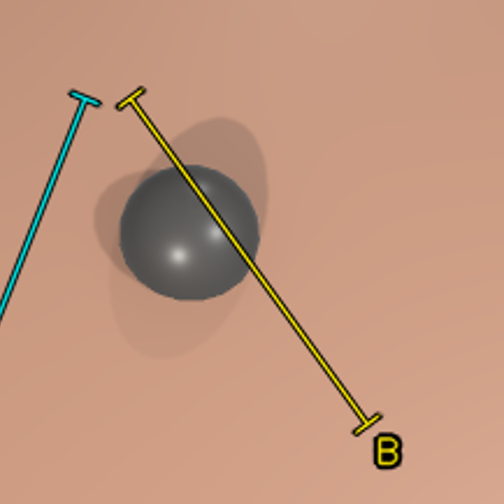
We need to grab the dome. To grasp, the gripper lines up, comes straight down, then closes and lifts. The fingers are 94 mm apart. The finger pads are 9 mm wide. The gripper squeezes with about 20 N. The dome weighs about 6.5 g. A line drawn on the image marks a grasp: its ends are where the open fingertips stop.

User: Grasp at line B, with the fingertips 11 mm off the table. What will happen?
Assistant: It slips out of the fingers as they lift.
